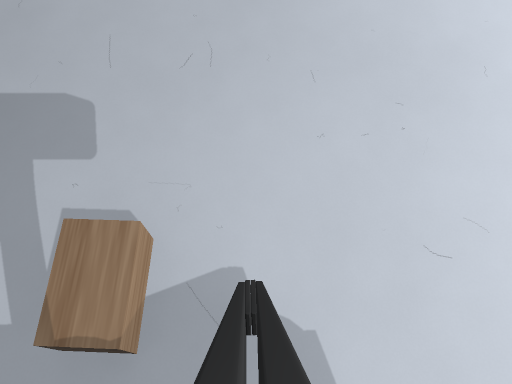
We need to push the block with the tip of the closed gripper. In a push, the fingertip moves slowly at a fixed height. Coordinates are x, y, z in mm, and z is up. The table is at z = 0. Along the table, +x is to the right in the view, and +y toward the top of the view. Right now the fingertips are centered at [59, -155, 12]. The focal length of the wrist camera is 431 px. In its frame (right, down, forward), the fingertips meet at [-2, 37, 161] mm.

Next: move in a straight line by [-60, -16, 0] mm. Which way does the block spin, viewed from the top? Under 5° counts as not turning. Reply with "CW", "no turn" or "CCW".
CW
